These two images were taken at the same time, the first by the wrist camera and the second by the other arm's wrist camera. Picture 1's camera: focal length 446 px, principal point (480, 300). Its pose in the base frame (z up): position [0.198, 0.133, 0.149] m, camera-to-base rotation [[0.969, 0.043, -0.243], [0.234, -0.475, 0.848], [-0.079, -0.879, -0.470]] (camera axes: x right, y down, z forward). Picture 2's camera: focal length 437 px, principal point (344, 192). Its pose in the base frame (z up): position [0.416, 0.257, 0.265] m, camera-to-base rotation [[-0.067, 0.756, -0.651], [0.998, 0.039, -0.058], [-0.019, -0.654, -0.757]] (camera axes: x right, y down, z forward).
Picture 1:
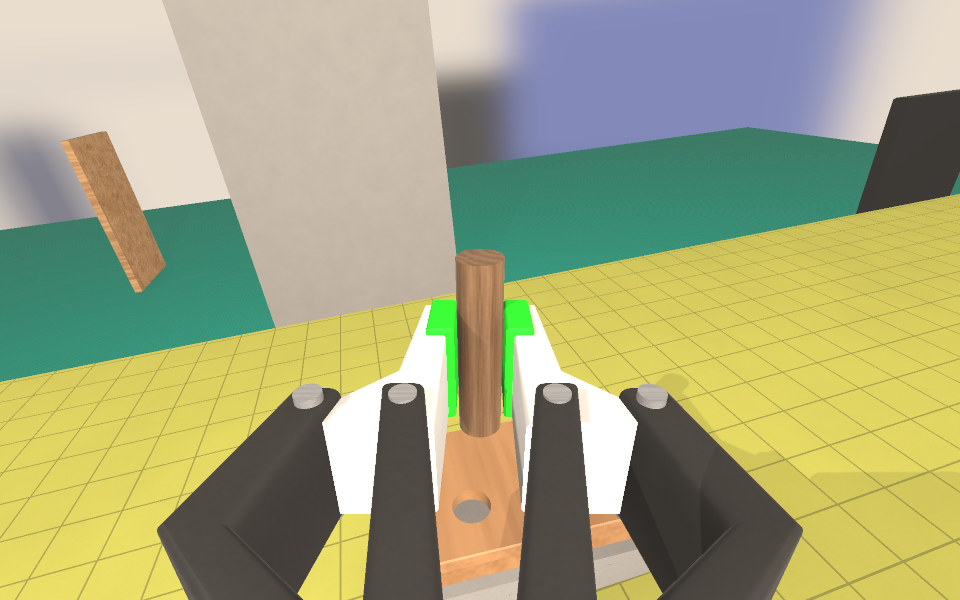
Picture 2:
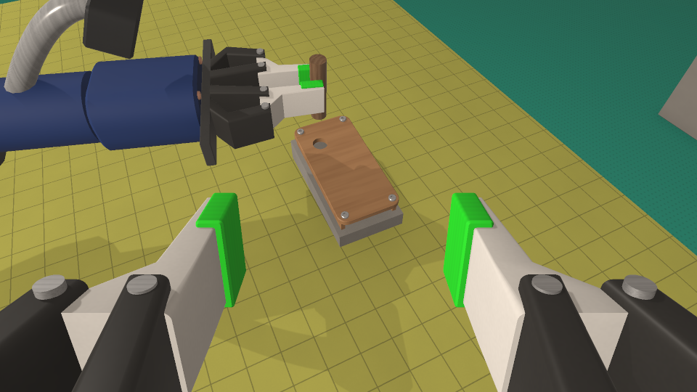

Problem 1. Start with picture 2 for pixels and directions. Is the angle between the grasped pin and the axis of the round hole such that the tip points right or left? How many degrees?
left, 1°
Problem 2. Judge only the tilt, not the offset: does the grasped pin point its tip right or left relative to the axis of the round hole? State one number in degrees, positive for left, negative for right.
1
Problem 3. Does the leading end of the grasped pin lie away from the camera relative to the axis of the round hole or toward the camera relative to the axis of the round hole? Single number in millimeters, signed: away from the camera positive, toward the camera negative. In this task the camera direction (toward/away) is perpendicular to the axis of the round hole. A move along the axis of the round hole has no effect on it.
-2
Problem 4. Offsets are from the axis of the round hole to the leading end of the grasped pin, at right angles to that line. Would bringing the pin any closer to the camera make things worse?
Yes
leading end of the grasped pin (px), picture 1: (479, 422)
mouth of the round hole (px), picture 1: (471, 505)
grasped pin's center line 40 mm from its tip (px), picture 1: (479, 285)
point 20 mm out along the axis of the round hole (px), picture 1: (471, 457)
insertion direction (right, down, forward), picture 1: [0.00, 0.89, 0.45]
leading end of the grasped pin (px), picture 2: (318, 114)
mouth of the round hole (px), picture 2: (320, 143)
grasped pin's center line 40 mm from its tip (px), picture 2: (318, 68)
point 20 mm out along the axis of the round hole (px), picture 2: (319, 125)
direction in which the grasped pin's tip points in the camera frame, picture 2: [-0.03, 0.60, 0.80]
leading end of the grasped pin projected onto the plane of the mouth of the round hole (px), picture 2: (320, 145)
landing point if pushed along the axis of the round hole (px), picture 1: (479, 507)
